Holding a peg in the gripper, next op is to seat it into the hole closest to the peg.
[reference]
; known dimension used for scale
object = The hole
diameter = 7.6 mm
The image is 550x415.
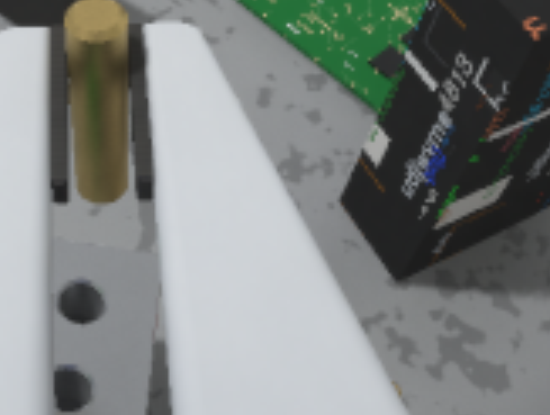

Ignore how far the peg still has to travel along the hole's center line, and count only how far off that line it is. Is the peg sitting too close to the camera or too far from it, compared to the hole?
Too close
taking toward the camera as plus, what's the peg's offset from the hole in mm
+1 mm
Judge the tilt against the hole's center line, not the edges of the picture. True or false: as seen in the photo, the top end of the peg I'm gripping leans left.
True
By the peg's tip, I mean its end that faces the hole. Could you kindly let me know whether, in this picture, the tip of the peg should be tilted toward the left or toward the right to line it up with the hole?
The tip should be tilted toward the left.
